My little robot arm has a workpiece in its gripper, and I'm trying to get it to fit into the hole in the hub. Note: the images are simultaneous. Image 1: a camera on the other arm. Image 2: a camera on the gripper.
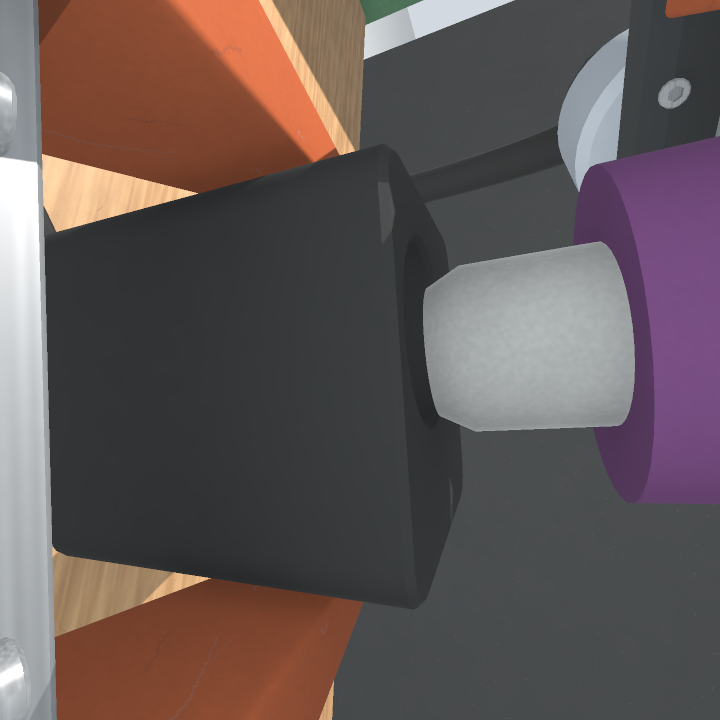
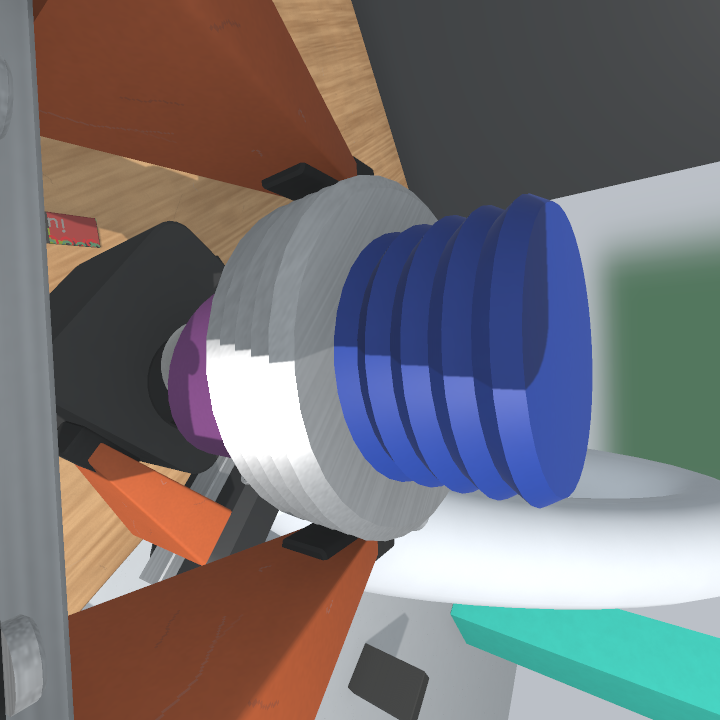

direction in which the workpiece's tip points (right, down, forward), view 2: [-0.77, 0.03, 0.63]
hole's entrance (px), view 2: [200, 380]
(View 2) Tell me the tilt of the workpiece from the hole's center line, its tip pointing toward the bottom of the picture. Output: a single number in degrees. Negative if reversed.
-0.5
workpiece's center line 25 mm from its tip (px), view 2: [253, 363]
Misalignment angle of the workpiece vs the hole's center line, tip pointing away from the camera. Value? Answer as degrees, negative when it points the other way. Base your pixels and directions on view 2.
2.3
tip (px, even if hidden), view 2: [198, 366]
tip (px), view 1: [435, 351]
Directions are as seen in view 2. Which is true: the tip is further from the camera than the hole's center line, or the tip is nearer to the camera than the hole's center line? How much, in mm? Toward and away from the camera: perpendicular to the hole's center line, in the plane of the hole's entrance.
1 mm nearer
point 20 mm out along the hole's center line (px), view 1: [578, 318]
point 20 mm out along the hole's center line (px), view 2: [244, 379]
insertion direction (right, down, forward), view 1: [-0.94, 0.07, 0.35]
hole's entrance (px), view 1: [427, 332]
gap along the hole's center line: 1 mm
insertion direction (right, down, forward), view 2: [-0.80, 0.04, 0.60]
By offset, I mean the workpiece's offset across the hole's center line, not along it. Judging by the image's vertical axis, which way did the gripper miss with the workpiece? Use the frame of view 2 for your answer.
Up
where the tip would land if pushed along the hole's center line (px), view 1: [432, 352]
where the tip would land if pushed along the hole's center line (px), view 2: [197, 366]
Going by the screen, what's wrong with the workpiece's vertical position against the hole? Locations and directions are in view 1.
It's low
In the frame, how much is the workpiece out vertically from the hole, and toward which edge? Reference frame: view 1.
3 mm, toward the bottom edge
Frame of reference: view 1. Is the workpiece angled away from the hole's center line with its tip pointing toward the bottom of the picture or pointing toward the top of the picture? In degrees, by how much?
1.7° down
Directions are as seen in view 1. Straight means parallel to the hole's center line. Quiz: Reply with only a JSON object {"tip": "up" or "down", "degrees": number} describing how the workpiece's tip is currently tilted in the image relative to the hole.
{"tip": "down", "degrees": 1.7}
